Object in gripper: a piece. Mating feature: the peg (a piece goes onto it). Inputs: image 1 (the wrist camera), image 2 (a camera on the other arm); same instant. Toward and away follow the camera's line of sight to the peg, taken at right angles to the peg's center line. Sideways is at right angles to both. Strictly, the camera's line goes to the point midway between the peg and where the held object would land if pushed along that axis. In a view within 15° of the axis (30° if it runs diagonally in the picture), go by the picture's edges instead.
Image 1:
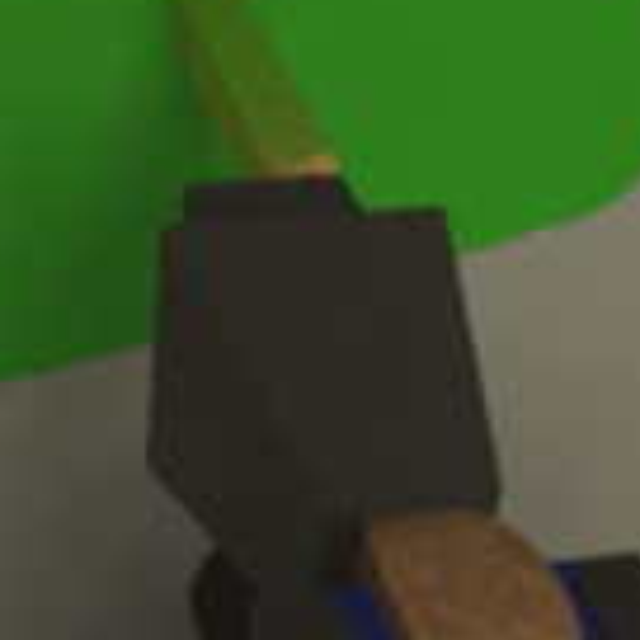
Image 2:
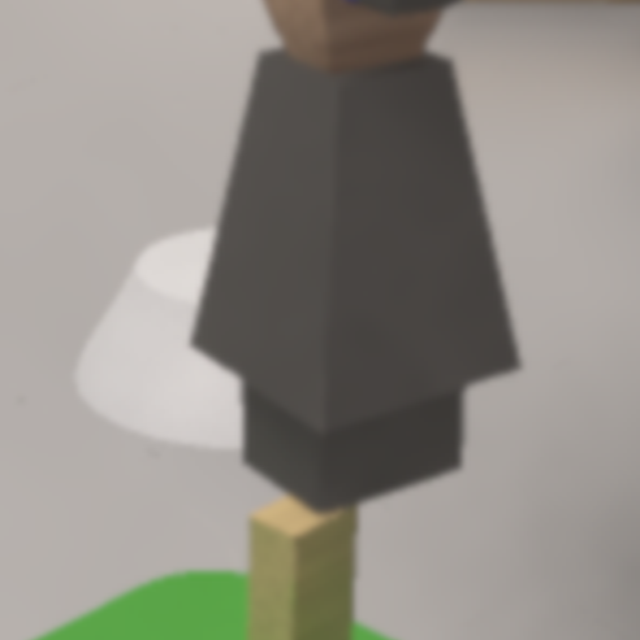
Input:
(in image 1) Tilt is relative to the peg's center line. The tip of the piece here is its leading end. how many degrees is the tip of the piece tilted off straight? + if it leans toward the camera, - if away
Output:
-2°

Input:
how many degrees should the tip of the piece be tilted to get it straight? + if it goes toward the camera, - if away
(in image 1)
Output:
+2°

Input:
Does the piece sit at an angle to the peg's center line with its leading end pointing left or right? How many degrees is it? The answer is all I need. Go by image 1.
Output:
1° left

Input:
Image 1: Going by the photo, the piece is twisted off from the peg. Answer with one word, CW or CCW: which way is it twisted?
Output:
CW

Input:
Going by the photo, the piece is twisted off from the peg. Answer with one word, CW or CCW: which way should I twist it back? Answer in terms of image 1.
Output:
CCW
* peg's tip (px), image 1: (308, 207)
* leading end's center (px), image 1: (256, 267)
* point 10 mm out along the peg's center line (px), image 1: (345, 279)
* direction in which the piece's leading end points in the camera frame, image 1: [-0.13, -0.38, 0.92]
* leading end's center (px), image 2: (352, 466)
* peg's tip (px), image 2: (304, 508)
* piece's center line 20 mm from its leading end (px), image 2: (353, 238)
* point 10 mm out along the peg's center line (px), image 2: (307, 403)
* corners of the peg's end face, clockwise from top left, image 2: (248, 515), (313, 482), (360, 502), (295, 536)
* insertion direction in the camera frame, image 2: [-0.02, 0.85, 0.53]
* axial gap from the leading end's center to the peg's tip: 6.3 mm
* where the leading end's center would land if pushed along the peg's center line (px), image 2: (349, 532)
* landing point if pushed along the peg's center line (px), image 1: (236, 222)

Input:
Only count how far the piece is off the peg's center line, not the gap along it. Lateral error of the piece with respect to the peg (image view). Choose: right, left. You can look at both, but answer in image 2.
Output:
Right

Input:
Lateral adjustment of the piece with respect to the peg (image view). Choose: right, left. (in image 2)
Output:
Left

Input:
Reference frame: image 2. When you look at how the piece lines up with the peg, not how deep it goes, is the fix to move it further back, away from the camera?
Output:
Yes

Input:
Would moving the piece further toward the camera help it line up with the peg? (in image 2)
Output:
No
